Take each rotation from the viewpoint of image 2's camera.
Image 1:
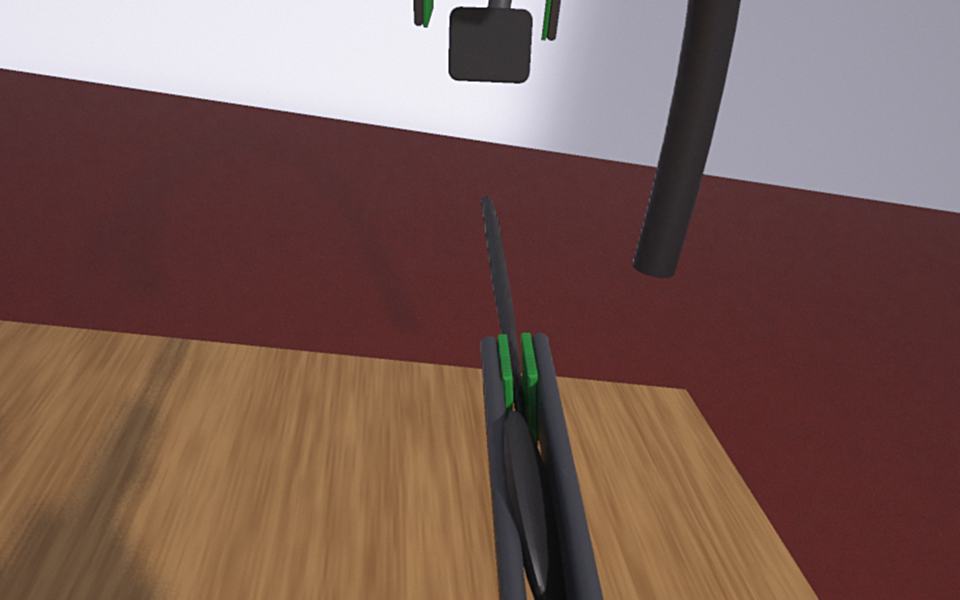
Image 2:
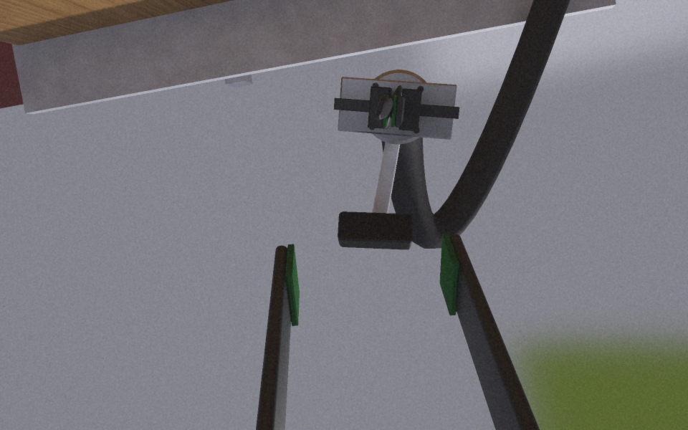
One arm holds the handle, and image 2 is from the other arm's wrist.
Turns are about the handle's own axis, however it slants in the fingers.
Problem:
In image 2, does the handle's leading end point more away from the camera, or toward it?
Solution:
toward

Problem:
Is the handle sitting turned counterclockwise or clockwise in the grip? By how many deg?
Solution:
15° clockwise
